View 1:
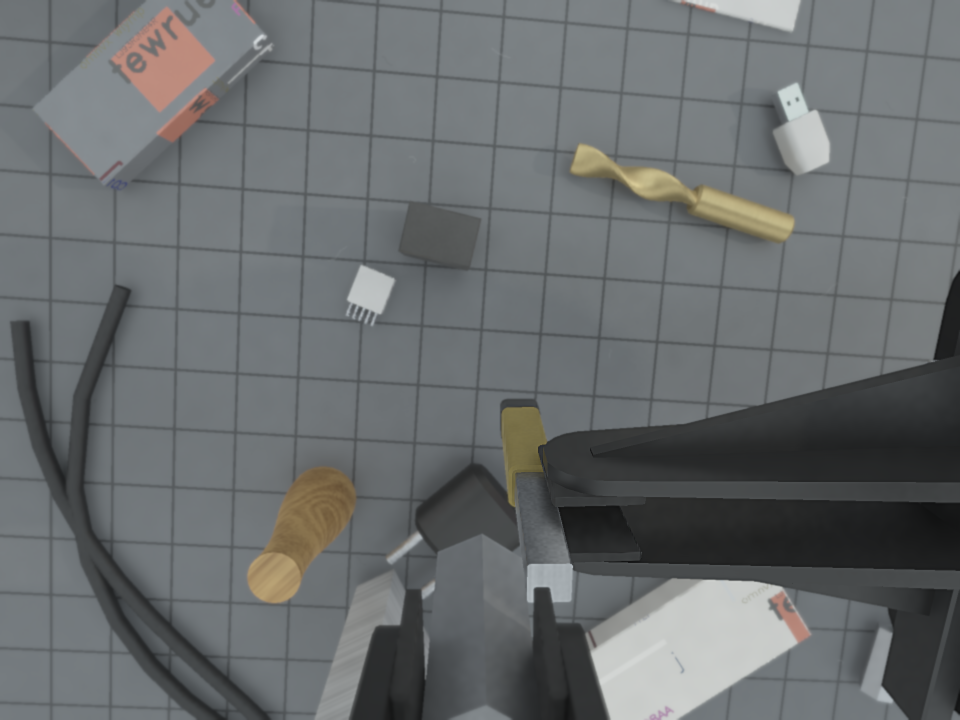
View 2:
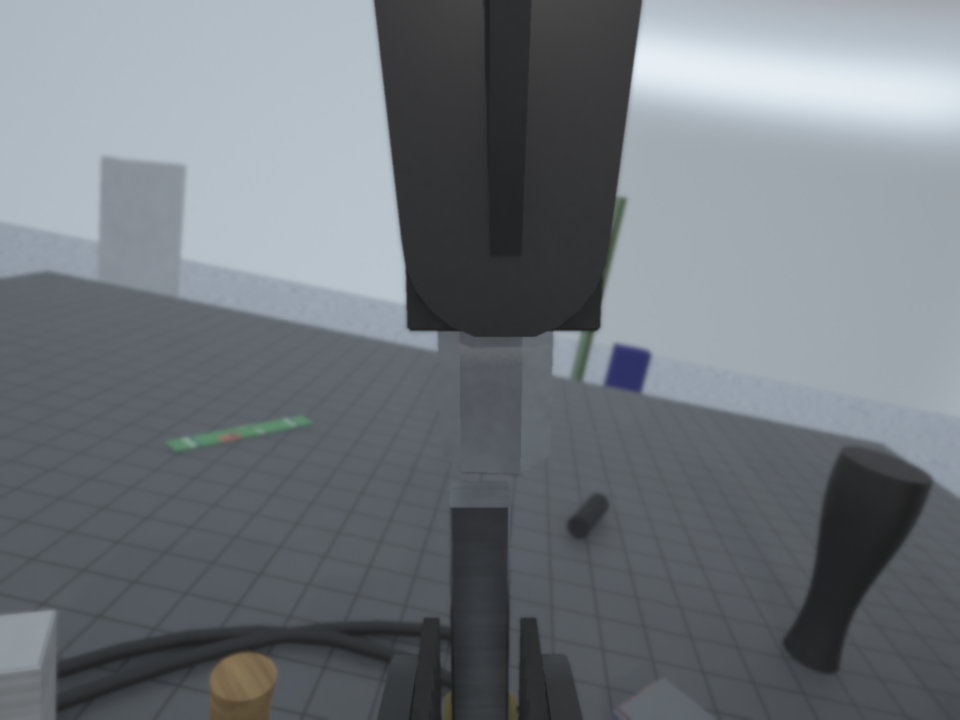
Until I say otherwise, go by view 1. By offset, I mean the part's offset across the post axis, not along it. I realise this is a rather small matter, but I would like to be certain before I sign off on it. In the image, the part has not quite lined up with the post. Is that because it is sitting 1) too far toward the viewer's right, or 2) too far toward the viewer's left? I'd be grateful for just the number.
2
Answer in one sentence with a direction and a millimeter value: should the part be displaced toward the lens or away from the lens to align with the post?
It should be displaced 3 mm away from the lens.
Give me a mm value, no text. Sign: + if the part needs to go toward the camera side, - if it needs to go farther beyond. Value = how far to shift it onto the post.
-3
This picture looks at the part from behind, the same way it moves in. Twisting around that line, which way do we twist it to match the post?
Counterclockwise.
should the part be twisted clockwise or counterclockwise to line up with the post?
counterclockwise
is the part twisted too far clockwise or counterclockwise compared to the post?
clockwise
